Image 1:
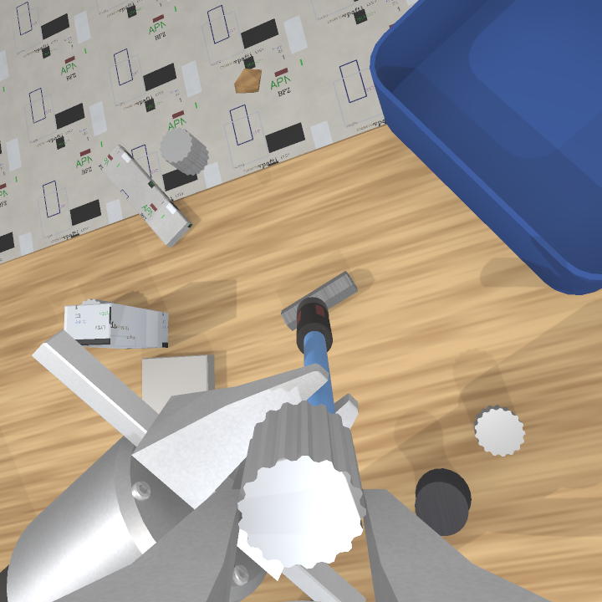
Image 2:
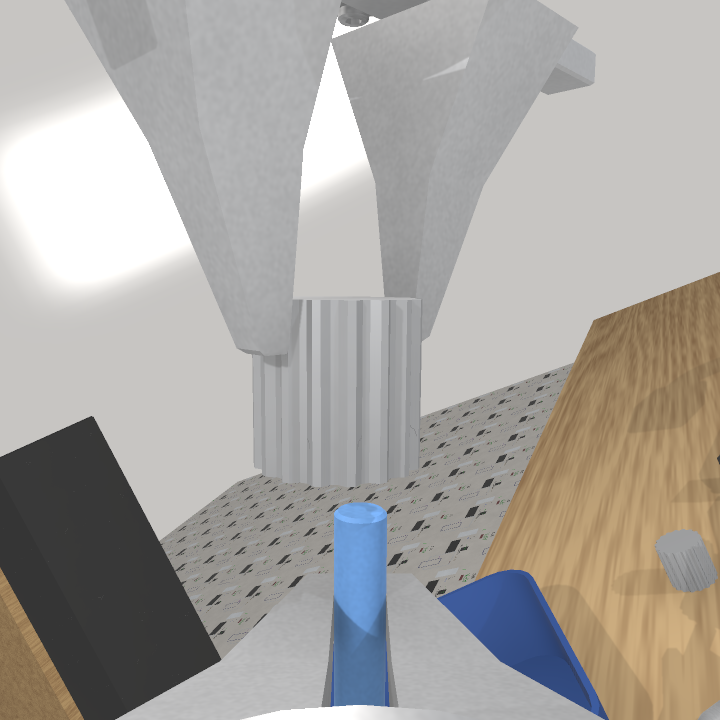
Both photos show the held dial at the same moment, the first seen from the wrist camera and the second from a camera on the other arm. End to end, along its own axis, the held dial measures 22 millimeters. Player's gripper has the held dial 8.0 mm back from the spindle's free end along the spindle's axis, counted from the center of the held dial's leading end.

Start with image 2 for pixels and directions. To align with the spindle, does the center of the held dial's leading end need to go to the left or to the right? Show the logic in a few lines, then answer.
Leading end at [337, 461], spindle at [360, 510]
Gap along the axis ≈ 8.0 mm
Pushed straight on, it lands at [337, 518]
Its miss has a component of 23.4 px to the left
Scale that way ≈ 7.19 px/mm
Offset = 23.4 / 7.19 = 3.3 mm
Final answer: Right

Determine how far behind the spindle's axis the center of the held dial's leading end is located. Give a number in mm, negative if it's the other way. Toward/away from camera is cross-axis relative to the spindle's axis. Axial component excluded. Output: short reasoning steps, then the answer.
Image 2: leading end at [337, 461], spindle at [360, 510]
Image 1: leading end at [301, 448], spindle at [321, 431]
Let g be the gap along the axis, d the offset away from image 2's camera, and s the offset to the right in image 2
s ≈ -3.3 mm
In image 2 it looks 6.4 mm out along the axis: 0.94 g + 0.35 d + 0.01 s = 6.4
In image 1 it looks -4.5 mm across the axis (right is positive): 0.76 d + 0.65 s = -4.5
Solving: g = 8.0 mm, d = -3.1 mm
Final answer: -3.1
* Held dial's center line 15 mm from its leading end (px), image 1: [301, 490]
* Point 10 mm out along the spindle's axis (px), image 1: [323, 454]
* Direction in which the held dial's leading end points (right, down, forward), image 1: [0.00, -0.24, 0.97]
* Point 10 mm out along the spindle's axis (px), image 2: [361, 441]
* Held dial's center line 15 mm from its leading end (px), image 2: [337, 350]
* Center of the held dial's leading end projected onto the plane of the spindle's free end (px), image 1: [301, 430]
